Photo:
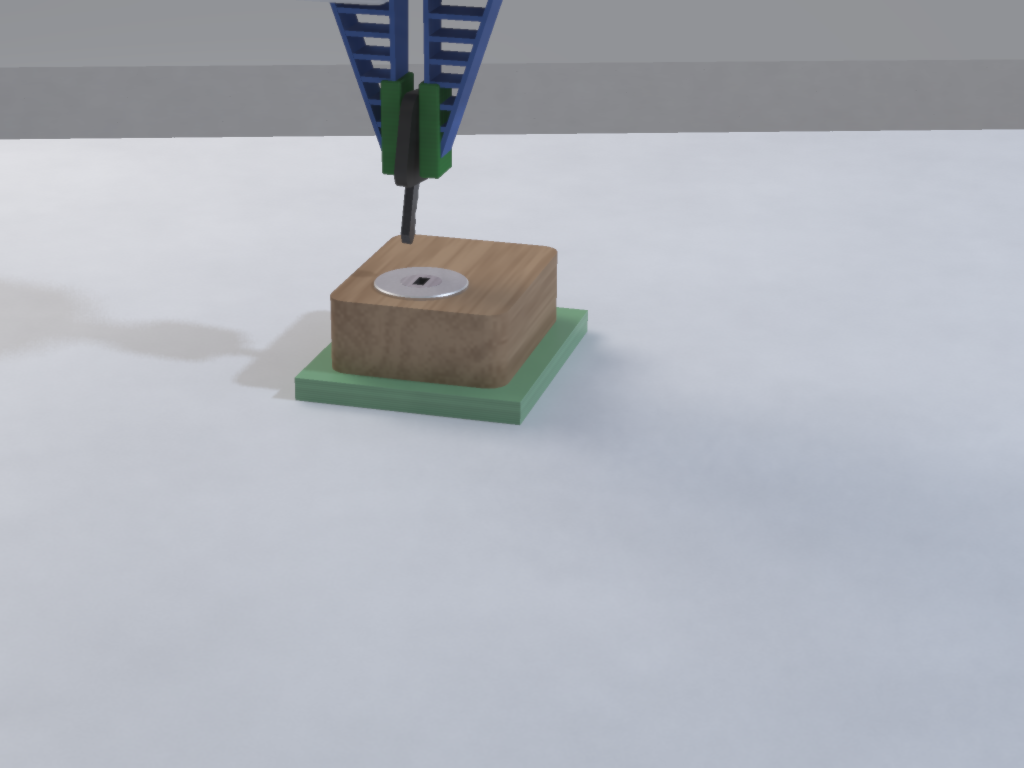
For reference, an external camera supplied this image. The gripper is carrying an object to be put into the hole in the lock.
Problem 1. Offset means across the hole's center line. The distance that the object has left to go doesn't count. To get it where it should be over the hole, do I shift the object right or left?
right
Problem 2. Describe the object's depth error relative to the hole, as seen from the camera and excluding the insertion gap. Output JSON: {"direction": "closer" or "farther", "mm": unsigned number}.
{"direction": "farther", "mm": 6.2}
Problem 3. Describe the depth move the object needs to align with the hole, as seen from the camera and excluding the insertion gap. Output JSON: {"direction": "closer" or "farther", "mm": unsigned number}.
{"direction": "closer", "mm": 6.2}
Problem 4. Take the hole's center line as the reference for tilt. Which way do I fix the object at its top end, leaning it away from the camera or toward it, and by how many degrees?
Toward the camera, 5°
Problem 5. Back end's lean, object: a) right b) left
a
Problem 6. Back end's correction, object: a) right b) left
b
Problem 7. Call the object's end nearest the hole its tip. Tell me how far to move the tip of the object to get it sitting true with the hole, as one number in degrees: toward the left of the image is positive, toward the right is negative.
-6°
